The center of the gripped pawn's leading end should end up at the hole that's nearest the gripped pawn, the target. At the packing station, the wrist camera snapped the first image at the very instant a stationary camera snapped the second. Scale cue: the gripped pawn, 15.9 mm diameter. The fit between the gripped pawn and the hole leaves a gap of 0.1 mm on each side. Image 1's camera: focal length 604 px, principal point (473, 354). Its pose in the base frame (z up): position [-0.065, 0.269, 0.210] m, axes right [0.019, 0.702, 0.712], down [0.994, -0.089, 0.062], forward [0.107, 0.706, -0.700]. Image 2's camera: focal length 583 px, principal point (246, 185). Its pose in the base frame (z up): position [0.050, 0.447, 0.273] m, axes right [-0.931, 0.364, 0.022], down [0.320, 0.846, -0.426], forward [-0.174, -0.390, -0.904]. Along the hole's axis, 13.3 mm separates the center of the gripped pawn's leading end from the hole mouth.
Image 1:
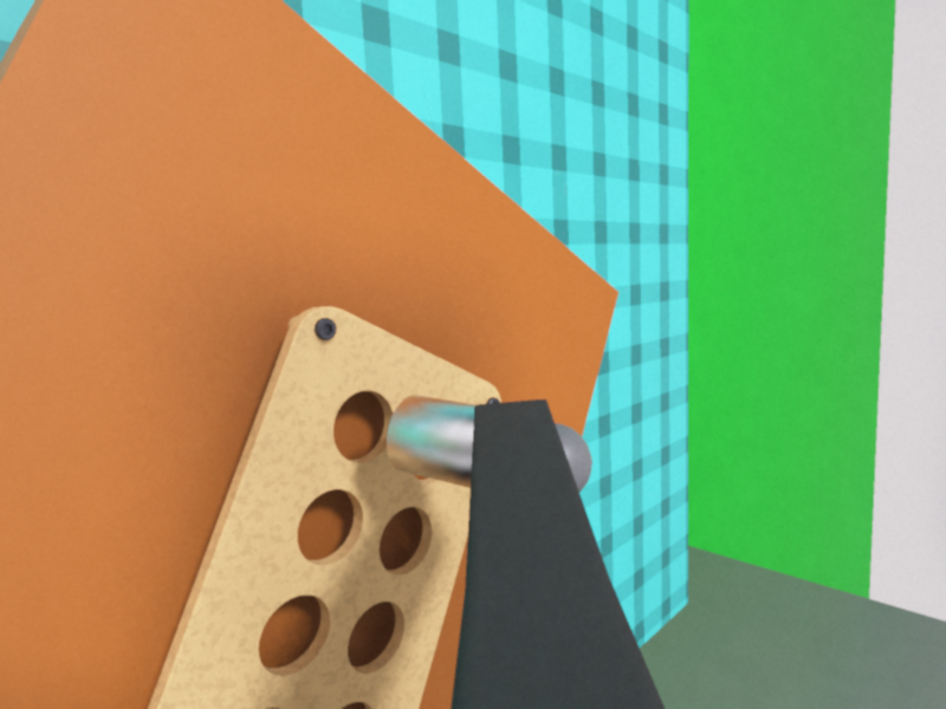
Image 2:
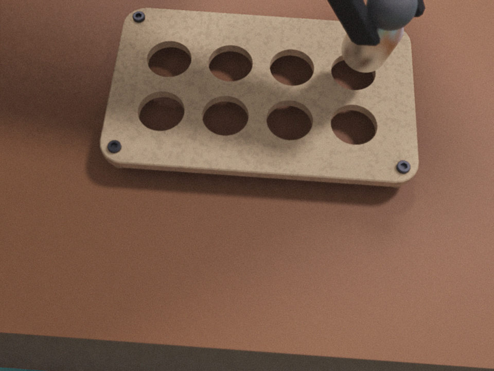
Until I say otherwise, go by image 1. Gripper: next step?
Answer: Swing the gripped pawn's rear end 15° nearer to the camera, pivoting on its leading end. Shift the gripped pawn 1 mm toward the bottom of the picture and 1 mm nearer to the camera. Then push it straight in.

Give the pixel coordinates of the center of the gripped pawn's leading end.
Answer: (408, 432)

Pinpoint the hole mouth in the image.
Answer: (364, 426)

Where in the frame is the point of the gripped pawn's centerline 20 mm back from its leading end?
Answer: (493, 450)

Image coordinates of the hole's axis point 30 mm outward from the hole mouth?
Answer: (459, 450)

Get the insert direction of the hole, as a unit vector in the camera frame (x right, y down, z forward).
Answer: [-0.71, -0.06, 0.70]

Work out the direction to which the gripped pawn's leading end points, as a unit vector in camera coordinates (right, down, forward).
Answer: [-0.86, -0.11, 0.49]

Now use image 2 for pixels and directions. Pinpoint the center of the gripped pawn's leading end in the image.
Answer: (364, 50)

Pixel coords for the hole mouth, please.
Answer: (353, 71)

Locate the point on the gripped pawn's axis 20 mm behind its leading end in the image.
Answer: (380, 24)

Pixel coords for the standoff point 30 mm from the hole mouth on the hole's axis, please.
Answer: (371, 13)

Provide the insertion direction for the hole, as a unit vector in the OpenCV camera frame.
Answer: [-0.02, 0.43, 0.90]

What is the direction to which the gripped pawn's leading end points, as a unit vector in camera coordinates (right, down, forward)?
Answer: [-0.05, 0.18, 0.98]

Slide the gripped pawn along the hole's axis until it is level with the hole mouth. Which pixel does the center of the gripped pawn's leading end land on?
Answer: (356, 74)

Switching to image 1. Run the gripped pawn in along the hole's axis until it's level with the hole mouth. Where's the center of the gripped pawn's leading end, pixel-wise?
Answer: (370, 423)
